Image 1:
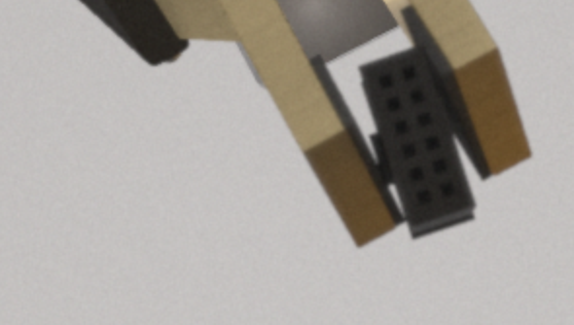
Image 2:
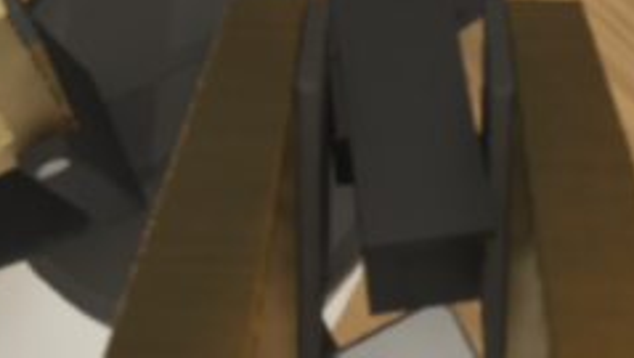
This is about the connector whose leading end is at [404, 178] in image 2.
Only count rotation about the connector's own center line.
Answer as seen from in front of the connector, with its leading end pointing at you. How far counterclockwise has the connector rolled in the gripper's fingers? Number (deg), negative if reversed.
-9
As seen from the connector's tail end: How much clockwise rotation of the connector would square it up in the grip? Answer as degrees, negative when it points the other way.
9
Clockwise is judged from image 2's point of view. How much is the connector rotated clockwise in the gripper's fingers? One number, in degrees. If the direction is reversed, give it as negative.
-9
